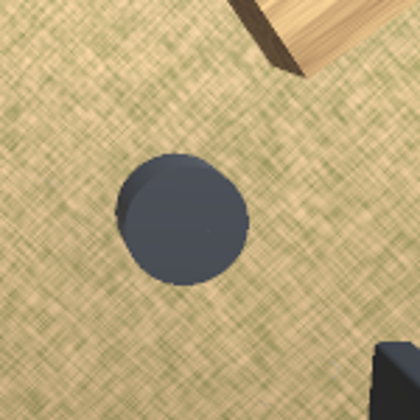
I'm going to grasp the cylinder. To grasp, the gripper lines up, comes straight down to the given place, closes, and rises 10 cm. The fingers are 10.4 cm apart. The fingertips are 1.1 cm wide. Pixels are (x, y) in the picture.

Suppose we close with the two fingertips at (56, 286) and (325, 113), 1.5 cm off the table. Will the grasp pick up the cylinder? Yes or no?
Yes
